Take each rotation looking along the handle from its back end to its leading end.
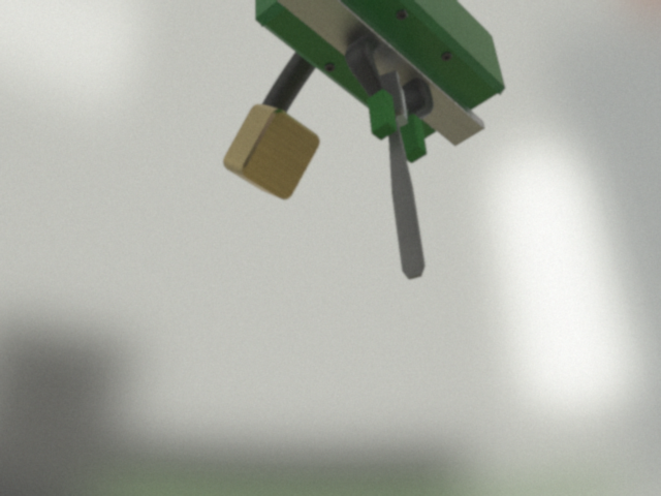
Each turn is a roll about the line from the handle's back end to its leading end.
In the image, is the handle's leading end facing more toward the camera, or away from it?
Toward
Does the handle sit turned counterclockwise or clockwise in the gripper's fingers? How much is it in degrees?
20° counterclockwise
